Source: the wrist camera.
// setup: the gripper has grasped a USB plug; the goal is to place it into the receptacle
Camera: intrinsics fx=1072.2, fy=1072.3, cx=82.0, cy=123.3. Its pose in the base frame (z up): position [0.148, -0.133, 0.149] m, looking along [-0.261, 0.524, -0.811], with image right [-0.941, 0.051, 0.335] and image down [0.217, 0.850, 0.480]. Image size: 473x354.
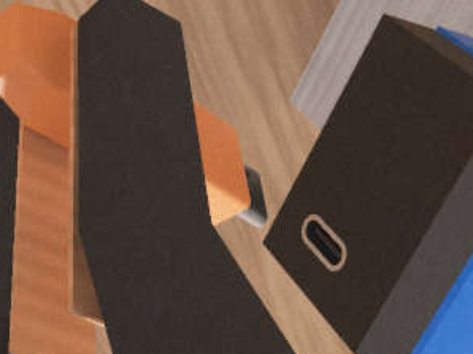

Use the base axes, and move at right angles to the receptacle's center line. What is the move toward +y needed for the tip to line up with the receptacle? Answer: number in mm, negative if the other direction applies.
4
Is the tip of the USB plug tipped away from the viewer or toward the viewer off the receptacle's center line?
Away
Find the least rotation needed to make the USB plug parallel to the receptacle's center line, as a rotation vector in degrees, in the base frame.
[2, 4, 18]
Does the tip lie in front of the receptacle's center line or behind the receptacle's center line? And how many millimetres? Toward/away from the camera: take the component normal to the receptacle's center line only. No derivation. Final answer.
1 mm in front
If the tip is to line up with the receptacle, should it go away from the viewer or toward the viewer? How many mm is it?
1 mm away
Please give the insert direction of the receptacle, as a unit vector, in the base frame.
[-0.90, 0.45, 0.00]
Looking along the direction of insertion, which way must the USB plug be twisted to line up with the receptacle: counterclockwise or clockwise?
counterclockwise
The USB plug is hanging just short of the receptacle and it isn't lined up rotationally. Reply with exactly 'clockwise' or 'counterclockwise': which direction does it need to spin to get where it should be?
counterclockwise
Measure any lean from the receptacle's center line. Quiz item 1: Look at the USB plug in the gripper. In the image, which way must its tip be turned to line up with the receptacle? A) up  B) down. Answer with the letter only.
A
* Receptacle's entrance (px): (323, 242)
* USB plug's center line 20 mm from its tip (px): (155, 136)
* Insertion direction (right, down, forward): [0.86, 0.18, 0.47]
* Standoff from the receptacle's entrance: 13 mm
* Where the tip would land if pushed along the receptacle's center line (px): (336, 214)
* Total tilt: 18°
